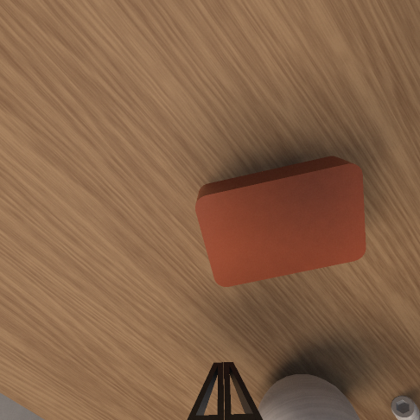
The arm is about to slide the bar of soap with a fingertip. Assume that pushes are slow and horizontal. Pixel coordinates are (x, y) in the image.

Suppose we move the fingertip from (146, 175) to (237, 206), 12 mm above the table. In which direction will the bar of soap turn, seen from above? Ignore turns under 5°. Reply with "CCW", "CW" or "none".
none
